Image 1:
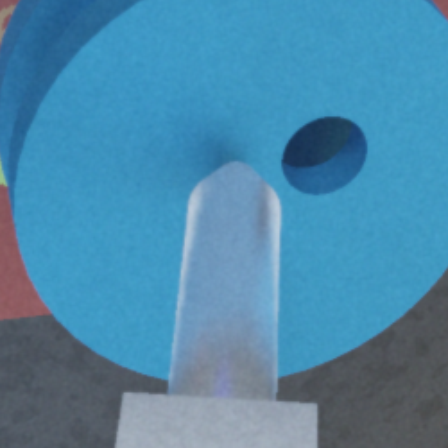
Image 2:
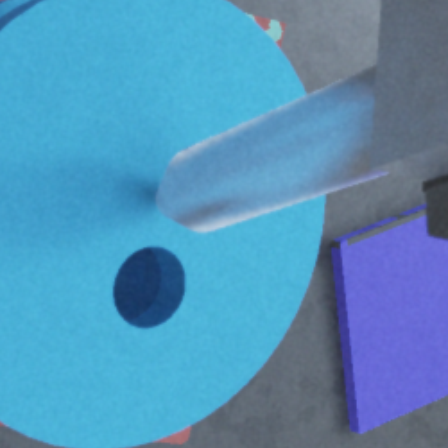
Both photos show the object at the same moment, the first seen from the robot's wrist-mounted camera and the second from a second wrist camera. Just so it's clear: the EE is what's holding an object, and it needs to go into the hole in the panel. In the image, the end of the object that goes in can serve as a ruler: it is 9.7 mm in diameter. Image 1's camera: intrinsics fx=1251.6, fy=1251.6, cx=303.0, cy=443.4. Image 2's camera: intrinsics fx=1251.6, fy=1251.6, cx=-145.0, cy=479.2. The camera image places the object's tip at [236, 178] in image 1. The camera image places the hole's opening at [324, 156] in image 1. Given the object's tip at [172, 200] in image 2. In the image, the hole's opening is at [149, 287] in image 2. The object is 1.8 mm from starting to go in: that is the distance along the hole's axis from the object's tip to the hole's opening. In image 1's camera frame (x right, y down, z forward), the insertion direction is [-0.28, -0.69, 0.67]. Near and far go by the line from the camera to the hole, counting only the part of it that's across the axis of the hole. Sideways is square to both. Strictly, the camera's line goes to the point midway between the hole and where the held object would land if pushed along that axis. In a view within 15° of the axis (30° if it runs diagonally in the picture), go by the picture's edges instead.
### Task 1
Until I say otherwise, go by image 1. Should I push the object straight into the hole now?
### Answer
No. Swing the object's tail end 15° to the right and 6° further from the camera, pivoting on its tip. Move the object 9.7 mm to the right and 4.0 mm further from the camera. Then guide it straight in.
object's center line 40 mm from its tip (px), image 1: [219, 441]
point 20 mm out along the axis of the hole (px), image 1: [382, 262]
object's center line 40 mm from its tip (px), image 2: [426, 102]
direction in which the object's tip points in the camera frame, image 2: [-0.31, 0.00, 0.95]
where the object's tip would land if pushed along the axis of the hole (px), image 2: [164, 199]
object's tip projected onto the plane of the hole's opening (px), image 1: [232, 170]

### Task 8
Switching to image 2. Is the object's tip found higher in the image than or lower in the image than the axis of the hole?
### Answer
higher
